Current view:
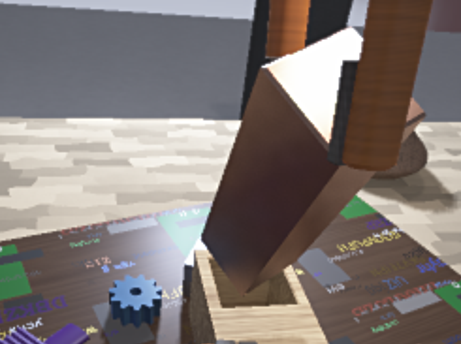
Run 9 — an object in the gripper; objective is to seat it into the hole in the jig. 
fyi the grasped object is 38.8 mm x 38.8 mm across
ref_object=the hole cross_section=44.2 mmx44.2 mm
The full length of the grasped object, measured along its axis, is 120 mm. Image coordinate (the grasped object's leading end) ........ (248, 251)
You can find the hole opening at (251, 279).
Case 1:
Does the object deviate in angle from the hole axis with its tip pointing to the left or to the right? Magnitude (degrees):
left, 10.2°
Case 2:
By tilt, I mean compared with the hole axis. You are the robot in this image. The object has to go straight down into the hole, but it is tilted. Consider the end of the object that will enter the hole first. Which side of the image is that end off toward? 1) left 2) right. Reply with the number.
1
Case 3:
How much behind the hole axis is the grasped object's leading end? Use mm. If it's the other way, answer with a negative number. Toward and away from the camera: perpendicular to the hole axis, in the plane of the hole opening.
-5
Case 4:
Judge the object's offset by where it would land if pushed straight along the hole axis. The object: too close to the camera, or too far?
Too close
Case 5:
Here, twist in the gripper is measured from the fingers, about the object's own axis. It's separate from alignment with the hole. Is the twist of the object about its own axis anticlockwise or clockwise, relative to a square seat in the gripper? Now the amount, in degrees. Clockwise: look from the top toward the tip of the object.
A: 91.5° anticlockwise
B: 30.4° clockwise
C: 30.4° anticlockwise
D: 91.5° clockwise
C
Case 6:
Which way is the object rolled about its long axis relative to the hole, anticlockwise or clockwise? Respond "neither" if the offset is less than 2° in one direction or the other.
anticlockwise
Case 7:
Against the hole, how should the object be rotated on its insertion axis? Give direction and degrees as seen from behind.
Clockwise 29.8°
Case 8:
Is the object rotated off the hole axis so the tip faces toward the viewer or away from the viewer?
away
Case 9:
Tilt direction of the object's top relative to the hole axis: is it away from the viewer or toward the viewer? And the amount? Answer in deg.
toward, 27.1°
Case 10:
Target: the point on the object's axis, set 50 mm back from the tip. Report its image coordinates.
(276, 205)
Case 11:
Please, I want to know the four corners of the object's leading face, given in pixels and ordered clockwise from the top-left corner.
(202, 240), (254, 210), (292, 261), (241, 294)
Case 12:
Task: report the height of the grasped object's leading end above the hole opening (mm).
22 mm
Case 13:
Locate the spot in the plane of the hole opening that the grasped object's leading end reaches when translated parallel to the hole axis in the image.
(242, 282)
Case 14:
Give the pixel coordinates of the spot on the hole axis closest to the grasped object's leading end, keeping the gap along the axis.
(257, 248)
